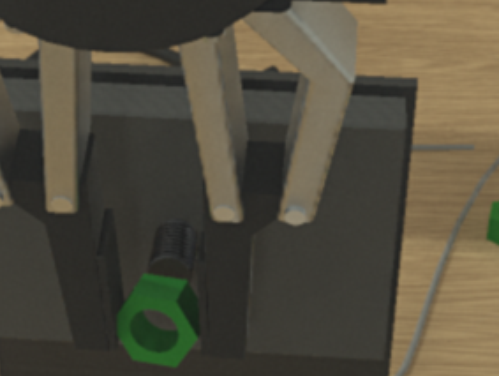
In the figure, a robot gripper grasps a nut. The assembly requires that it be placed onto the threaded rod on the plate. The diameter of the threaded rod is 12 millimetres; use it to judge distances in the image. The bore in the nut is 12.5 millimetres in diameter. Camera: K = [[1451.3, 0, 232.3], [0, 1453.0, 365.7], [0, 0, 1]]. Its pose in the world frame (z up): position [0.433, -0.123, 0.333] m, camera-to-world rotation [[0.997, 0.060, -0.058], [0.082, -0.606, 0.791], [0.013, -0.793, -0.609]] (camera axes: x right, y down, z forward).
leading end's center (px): (166, 309)
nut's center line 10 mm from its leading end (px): (154, 330)
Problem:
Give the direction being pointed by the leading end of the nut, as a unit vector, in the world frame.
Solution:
[0.18, 0.98, -0.04]
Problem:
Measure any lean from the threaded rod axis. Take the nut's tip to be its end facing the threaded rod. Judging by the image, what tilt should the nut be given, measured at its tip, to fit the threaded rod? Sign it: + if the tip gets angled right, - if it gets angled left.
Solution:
-10°
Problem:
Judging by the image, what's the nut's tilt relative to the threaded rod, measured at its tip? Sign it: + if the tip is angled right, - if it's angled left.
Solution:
10°
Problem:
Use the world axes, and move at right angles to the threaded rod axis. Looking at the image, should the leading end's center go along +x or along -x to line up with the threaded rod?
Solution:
-x
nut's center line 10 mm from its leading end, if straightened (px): (161, 332)
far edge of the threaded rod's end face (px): (165, 293)
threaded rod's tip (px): (169, 275)
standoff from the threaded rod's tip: 14.9 mm
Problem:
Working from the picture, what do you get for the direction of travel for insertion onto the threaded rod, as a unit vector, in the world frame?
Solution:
[0.00, 1.00, 0.00]
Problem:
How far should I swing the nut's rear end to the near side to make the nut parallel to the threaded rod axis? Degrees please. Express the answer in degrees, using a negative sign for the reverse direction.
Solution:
0
